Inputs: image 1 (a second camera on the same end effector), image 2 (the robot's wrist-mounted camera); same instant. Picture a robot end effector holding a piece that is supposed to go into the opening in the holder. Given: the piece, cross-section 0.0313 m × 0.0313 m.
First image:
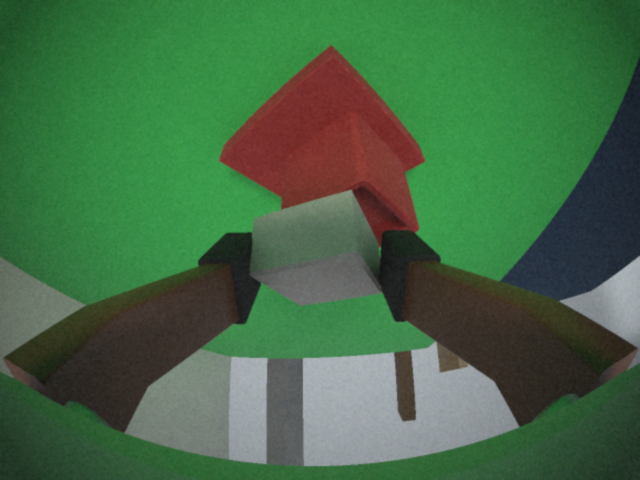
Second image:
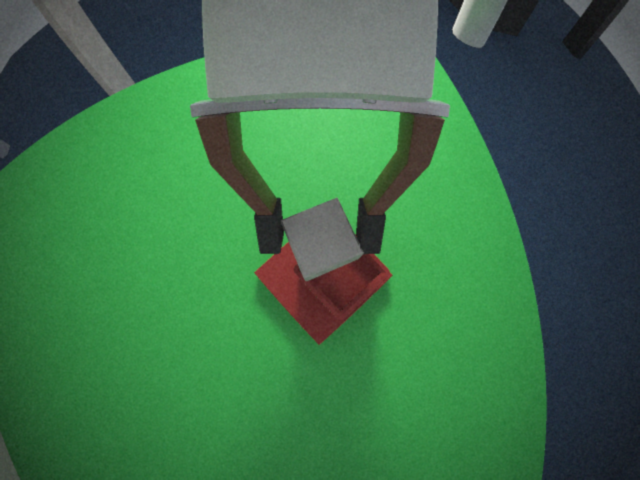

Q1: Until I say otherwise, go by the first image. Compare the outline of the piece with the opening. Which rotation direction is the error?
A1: Clockwise
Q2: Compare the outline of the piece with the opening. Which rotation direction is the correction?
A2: Counterclockwise
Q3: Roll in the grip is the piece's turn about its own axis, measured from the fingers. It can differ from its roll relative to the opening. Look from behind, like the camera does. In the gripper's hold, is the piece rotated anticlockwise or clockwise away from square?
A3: It's rotated anticlockwise by 23 degrees.
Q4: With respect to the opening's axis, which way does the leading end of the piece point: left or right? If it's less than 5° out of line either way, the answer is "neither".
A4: neither
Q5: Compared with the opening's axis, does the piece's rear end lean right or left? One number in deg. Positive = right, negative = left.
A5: 0
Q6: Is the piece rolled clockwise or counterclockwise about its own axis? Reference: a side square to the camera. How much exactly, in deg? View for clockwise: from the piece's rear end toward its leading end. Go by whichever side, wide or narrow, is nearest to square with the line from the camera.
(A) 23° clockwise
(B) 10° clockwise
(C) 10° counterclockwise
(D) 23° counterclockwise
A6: D
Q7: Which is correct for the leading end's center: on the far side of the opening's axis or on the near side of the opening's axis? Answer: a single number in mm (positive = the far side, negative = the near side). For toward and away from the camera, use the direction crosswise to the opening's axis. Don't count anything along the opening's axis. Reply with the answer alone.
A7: -14.9
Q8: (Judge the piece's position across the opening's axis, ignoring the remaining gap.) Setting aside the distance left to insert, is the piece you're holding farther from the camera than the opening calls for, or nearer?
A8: Nearer
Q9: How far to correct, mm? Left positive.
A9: -11.1 mm
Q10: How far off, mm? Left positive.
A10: 11.1 mm
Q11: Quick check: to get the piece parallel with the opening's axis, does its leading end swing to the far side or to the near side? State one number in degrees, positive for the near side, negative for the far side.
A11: 0
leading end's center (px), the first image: [320, 228]
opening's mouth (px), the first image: [351, 229]
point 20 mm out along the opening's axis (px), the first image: [355, 276]
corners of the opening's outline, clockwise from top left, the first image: [292, 229], [361, 190], [407, 230], [345, 256]
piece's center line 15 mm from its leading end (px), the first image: [321, 270]
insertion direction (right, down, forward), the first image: [-0.01, -0.86, 0.51]
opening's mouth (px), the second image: [342, 271]
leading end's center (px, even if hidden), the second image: [321, 244]
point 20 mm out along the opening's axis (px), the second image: [345, 266]
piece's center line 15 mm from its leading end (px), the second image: [321, 238]
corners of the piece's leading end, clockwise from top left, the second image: [287, 231], [334, 211], [356, 258], [307, 279]
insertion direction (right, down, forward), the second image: [0.00, 0.22, 0.97]
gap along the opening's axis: 8.4 mm
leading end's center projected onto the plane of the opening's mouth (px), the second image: [321, 247]
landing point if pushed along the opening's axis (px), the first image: [320, 208]
